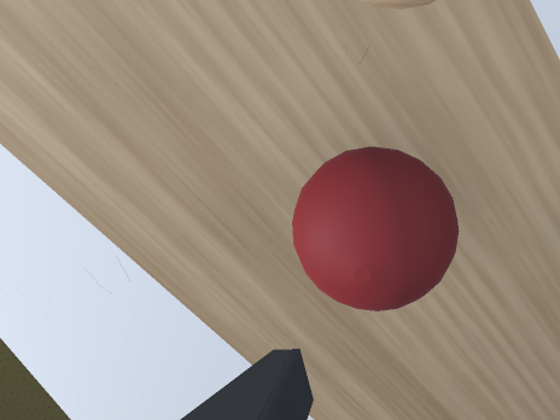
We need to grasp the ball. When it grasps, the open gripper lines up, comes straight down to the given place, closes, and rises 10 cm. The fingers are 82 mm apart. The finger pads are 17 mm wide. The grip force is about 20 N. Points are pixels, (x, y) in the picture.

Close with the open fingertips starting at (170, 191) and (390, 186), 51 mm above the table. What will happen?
A finger hits the ball on the way in.
